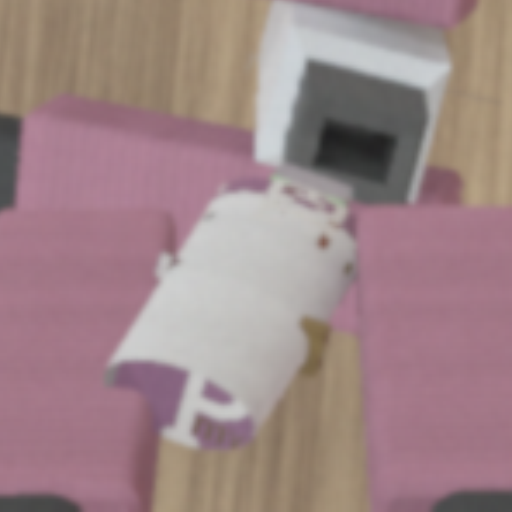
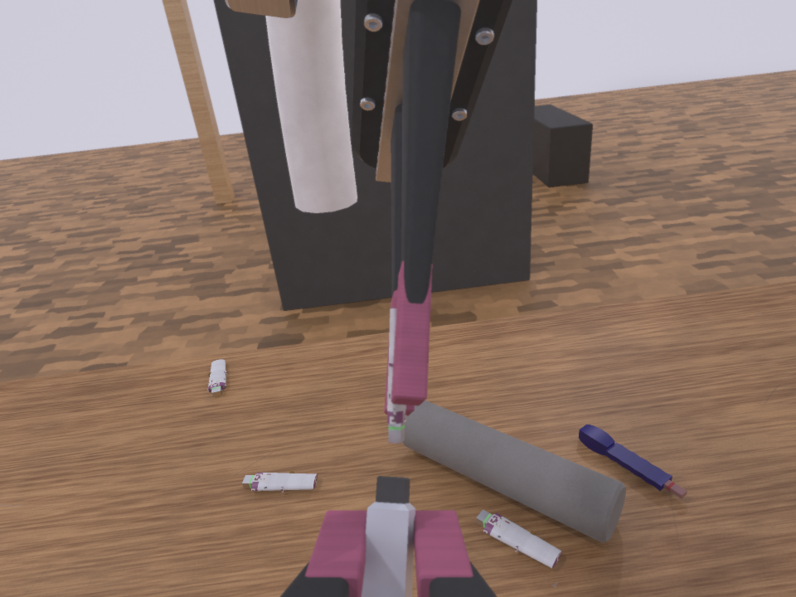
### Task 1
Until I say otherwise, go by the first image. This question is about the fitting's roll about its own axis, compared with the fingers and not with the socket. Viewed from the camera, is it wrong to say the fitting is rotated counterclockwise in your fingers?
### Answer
Yes
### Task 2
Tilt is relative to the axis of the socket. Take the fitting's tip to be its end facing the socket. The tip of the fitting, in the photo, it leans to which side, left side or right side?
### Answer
right
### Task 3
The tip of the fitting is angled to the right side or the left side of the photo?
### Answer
It is angled to the right side.
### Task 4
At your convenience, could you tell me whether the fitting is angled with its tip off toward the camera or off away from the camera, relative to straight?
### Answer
Away
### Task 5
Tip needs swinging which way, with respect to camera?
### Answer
Toward the camera.
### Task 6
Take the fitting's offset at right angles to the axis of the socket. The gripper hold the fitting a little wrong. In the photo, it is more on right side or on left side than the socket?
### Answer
Left side
